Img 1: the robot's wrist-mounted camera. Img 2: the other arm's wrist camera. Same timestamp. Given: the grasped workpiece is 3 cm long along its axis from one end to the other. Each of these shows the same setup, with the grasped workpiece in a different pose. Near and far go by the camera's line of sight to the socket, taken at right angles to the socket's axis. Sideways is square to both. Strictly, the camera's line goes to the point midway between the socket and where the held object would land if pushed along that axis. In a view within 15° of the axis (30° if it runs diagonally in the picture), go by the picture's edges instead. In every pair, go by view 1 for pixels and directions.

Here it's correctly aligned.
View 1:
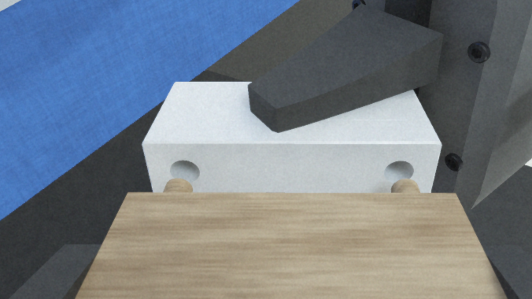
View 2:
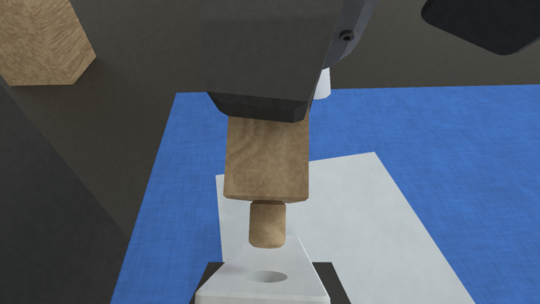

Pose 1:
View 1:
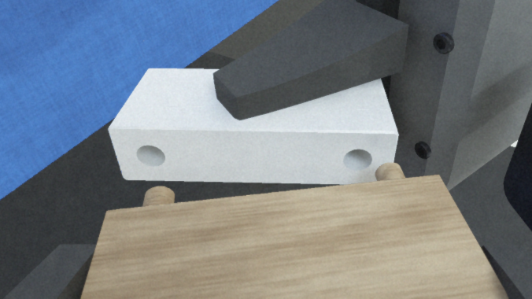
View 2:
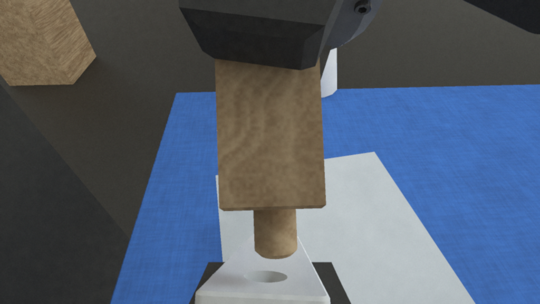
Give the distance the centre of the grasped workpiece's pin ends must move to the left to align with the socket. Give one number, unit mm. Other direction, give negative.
5.4
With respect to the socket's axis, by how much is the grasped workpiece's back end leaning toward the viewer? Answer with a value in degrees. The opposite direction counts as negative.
-2
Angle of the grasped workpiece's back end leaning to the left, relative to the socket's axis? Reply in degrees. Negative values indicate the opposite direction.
-10

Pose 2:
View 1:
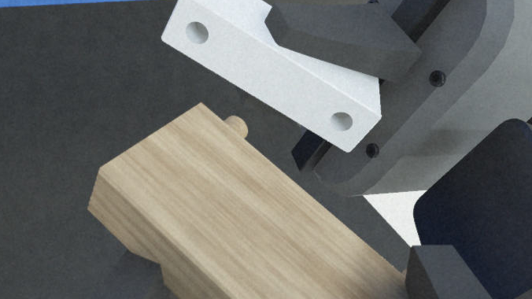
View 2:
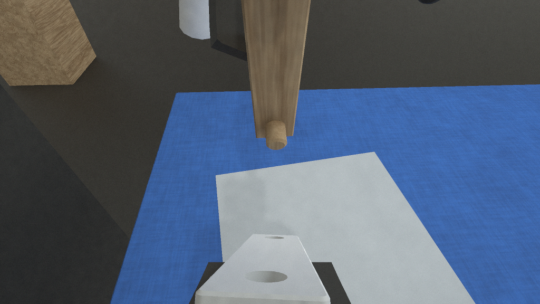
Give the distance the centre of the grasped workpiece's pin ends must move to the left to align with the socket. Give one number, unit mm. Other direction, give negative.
18.7
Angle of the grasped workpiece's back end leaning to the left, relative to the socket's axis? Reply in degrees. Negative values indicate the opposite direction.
18

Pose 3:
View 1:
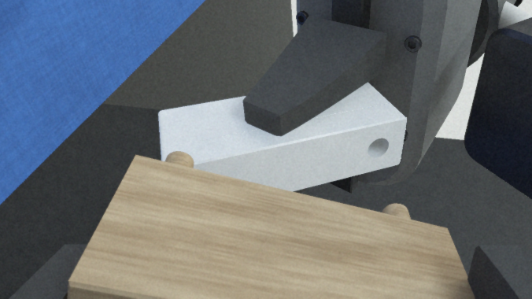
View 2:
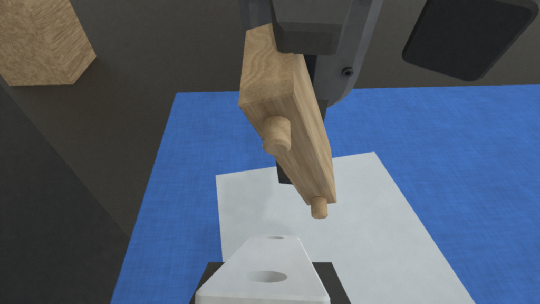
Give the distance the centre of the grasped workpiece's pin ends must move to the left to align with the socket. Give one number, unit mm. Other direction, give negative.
-2.8
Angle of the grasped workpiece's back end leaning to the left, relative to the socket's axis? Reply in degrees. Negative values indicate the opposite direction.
18

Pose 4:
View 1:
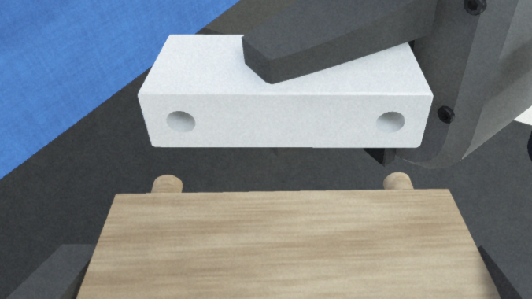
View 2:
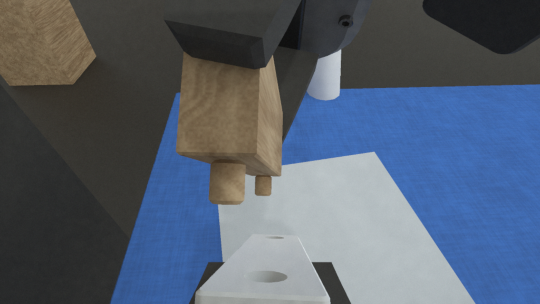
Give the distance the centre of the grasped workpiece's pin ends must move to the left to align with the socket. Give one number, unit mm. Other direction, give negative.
0.1
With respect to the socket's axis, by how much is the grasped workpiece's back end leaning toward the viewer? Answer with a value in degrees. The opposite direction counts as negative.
0
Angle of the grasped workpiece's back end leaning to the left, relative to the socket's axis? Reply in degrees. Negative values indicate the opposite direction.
-4

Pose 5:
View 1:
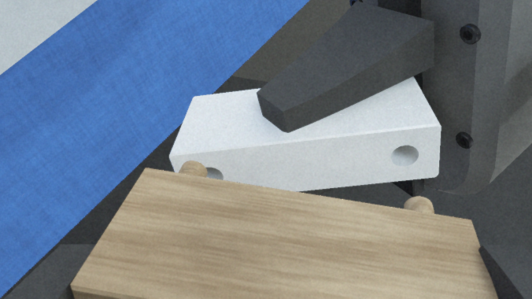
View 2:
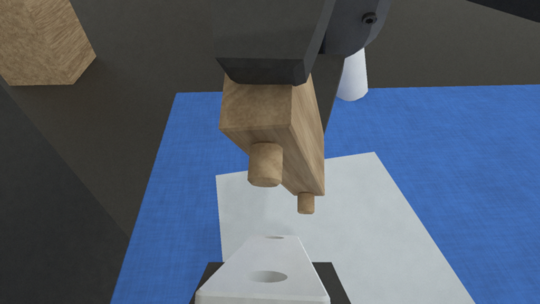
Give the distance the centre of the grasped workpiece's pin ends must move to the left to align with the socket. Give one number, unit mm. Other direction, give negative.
-0.4
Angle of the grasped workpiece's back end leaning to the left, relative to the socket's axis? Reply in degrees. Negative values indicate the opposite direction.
7
